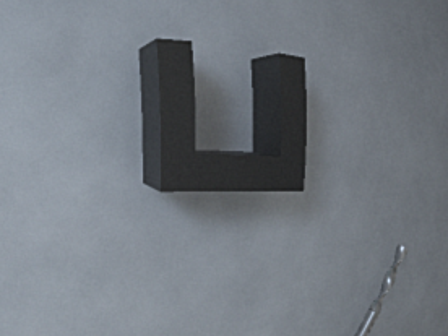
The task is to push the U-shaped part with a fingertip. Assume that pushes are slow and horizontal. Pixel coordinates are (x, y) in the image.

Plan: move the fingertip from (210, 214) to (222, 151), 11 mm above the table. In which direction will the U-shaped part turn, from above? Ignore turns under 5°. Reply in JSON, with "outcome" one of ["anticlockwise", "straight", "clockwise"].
{"outcome": "straight"}
